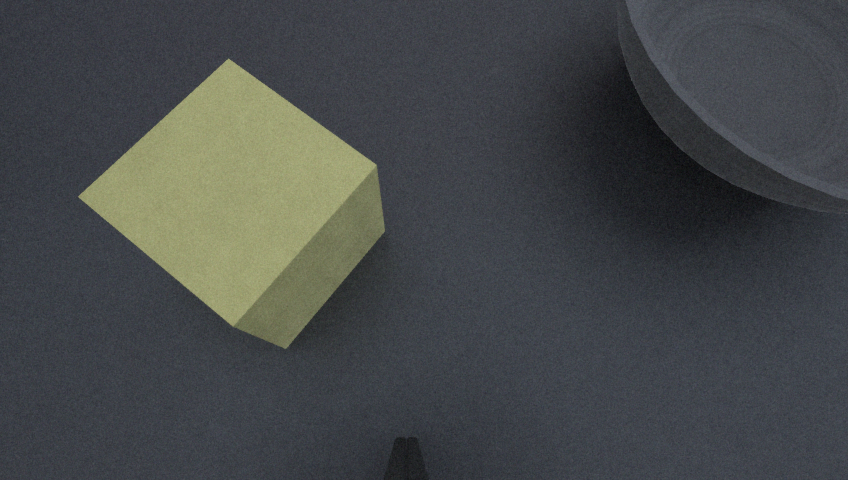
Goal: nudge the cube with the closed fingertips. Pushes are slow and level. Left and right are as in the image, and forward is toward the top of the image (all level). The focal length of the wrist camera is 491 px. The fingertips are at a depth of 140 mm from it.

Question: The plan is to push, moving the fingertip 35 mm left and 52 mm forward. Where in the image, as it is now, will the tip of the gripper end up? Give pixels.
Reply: (297, 271)

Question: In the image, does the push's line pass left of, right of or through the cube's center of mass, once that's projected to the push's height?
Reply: Through it

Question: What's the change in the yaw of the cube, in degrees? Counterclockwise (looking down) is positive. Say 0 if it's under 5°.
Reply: 0

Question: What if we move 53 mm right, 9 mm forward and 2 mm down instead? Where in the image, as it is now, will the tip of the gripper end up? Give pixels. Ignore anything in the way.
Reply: (584, 416)
